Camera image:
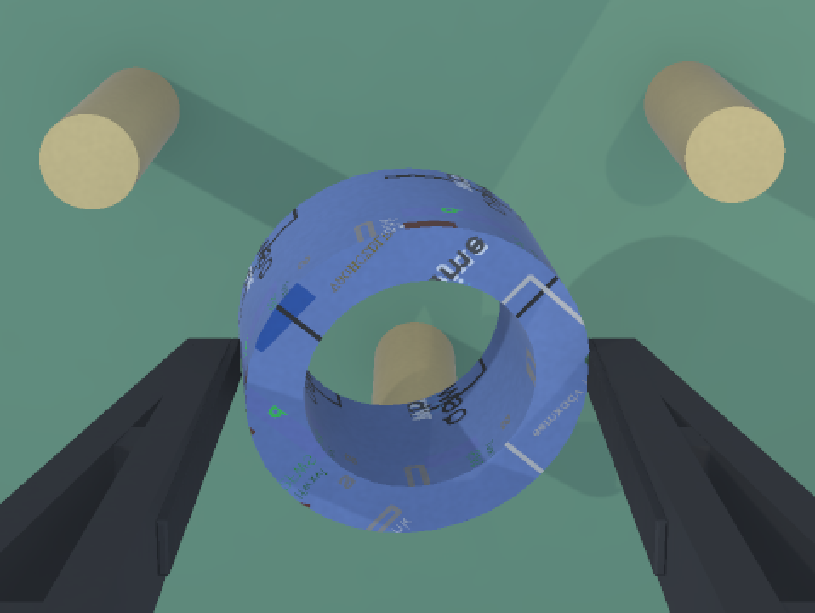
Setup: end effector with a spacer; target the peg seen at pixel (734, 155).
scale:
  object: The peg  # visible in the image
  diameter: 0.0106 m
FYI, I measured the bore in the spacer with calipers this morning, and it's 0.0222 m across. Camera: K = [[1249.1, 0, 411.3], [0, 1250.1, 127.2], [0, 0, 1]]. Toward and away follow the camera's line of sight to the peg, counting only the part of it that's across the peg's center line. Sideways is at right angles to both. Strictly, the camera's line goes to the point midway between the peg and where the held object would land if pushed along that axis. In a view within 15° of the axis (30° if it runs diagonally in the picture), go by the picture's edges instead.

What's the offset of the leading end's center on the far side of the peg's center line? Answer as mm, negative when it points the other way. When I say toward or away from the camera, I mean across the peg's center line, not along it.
2
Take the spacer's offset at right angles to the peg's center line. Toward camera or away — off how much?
2 mm away from the camera.
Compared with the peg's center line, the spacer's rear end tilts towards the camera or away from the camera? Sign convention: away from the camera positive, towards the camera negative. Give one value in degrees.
9
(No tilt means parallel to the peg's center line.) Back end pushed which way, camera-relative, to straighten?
Toward the camera.
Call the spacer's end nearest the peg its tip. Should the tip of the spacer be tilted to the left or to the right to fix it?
The tip should be tilted to the right.
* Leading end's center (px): (396,313)
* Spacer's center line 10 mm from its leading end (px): (413,362)
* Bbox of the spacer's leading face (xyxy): [238, 167, 547, 447]
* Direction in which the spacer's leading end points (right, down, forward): [-0.18, -0.34, 0.92]
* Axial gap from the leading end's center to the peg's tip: 5 mm
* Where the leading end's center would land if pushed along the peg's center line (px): (397,293)
